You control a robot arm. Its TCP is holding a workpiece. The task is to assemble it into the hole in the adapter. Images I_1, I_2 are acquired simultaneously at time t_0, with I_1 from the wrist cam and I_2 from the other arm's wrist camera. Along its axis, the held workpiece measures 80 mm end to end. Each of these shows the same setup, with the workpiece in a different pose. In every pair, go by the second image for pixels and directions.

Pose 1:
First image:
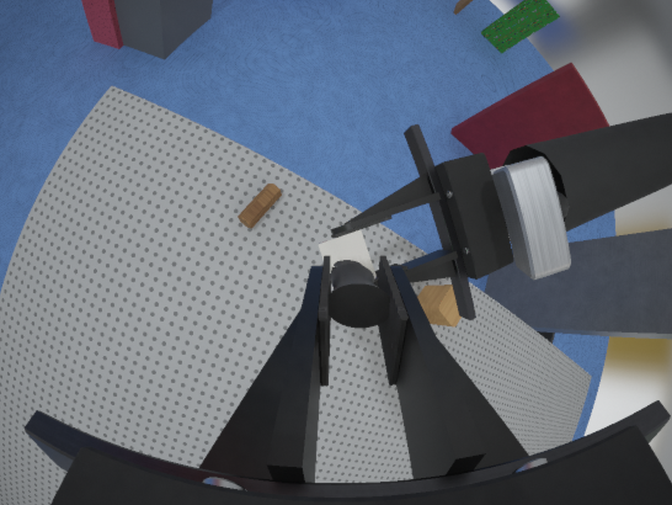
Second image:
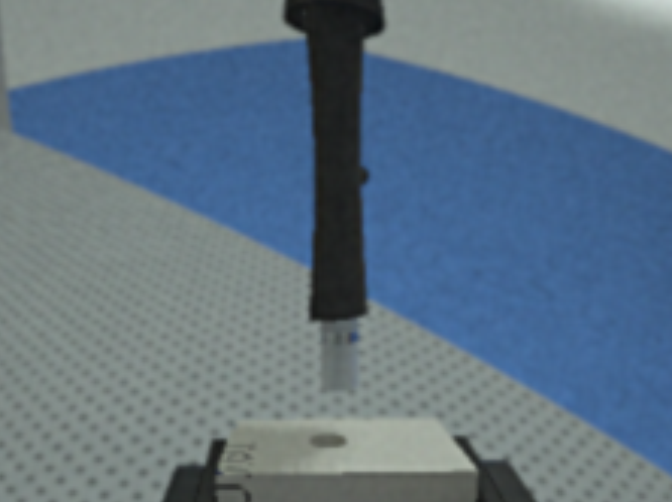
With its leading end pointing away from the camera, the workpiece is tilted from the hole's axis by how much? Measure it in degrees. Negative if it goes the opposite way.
0

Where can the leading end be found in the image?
[340, 387]

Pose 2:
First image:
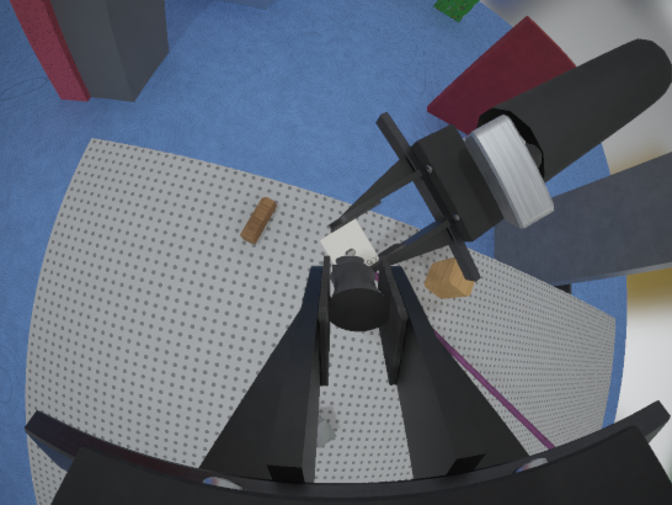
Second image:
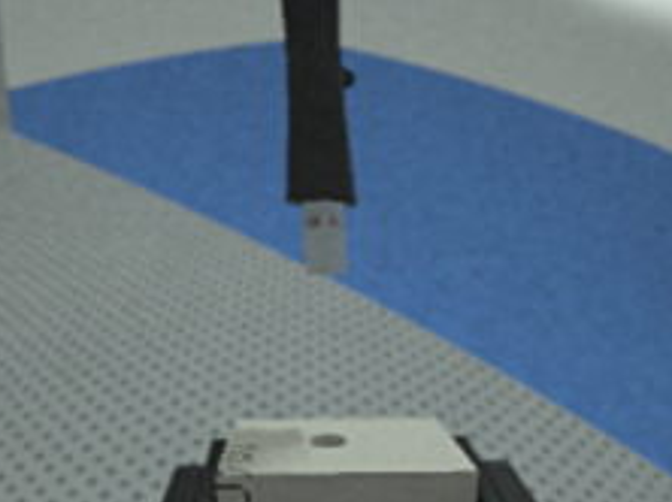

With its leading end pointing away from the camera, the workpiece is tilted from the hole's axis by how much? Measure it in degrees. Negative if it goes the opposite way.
-2

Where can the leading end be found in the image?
[326, 274]
